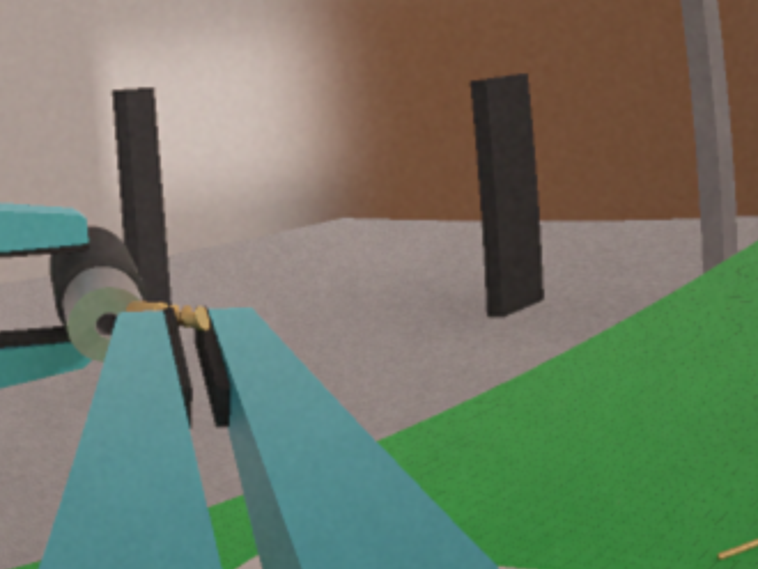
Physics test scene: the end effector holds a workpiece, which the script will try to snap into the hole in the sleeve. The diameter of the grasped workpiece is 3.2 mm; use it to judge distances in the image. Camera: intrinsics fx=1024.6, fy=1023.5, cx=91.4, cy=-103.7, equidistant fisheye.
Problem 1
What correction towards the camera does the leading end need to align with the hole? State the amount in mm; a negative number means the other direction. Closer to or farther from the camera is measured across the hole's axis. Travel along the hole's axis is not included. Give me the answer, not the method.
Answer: -2
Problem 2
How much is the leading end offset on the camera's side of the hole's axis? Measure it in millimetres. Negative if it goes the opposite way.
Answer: 2
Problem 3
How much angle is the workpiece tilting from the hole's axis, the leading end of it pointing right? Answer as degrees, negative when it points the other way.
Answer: -8
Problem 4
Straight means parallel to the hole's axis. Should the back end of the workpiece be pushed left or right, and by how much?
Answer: Left, 8°
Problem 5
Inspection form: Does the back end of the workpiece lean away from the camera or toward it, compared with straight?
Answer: The back end leans 15° toward the camera.
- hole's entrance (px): [108, 325]
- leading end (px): [135, 310]
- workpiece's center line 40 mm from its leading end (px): [186, 316]
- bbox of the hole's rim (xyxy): [96, 313, 121, 336]
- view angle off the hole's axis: 20°
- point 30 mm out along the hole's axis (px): [129, 388]
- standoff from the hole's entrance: 3 mm
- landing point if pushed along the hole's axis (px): [132, 304]
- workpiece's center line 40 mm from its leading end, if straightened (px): [172, 398]
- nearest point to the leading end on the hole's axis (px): [110, 331]
